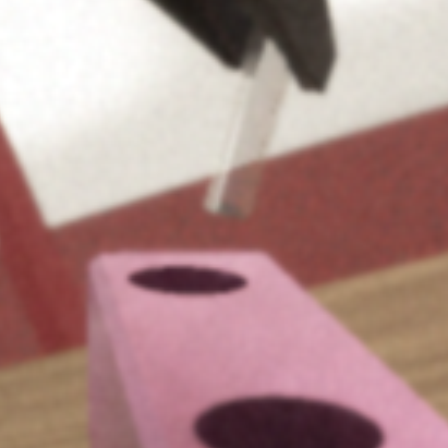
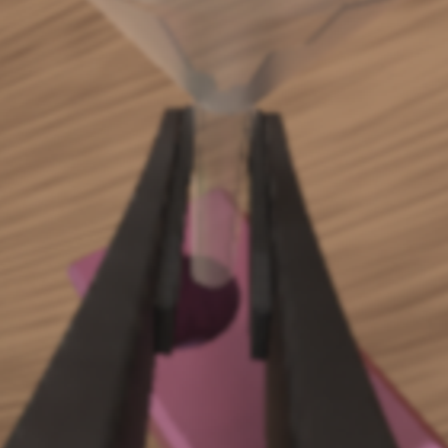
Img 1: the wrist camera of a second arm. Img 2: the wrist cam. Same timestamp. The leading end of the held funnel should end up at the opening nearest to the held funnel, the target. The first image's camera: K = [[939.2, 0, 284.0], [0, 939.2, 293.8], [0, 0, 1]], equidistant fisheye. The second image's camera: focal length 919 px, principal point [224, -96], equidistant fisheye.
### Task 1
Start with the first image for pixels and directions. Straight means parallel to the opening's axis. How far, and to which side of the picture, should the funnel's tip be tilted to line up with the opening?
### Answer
12° to the right

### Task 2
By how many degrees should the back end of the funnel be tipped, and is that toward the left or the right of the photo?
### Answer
12°, toward the left.

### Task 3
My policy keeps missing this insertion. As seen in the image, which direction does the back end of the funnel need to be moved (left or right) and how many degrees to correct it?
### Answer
Left, 12 degrees

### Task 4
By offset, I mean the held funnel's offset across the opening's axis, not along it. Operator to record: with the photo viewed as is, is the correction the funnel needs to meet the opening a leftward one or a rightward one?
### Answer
Leftward

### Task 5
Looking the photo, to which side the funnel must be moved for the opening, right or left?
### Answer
Left

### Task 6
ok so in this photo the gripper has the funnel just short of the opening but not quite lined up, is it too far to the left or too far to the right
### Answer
too far to the right

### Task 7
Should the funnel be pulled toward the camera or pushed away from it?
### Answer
pushed
